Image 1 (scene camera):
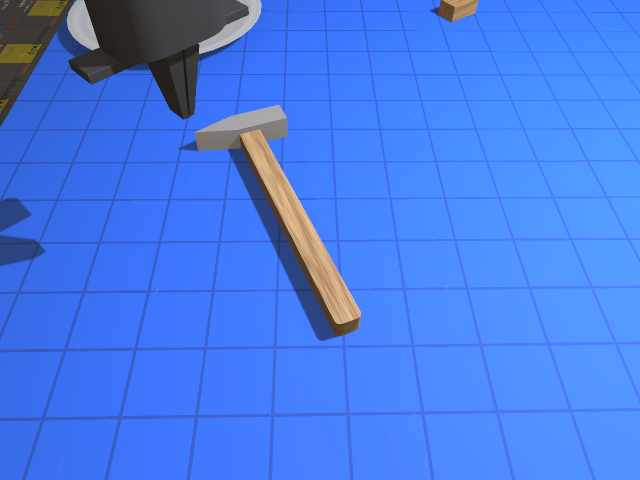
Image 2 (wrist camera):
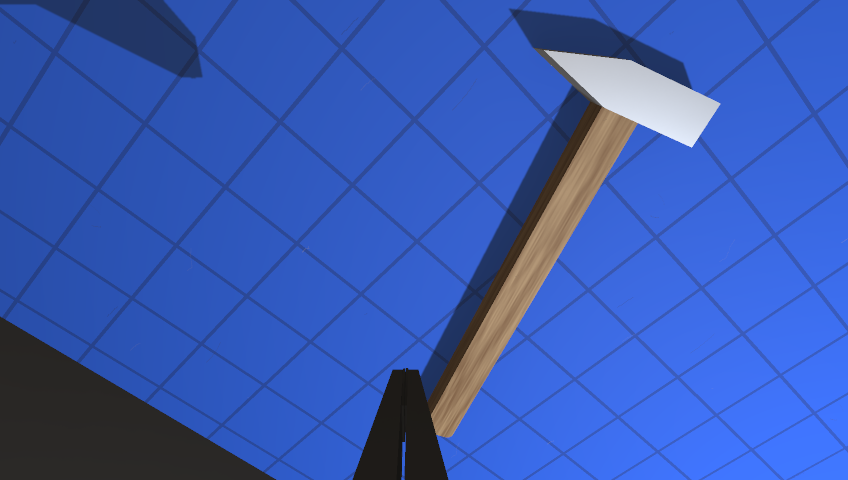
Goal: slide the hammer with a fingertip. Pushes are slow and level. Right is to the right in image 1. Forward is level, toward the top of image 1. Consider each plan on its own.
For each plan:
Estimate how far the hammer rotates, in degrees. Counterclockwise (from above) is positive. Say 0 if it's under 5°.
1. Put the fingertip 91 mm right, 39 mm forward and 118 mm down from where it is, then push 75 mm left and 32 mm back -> -34
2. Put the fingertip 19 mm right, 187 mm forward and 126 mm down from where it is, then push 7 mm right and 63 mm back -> 0
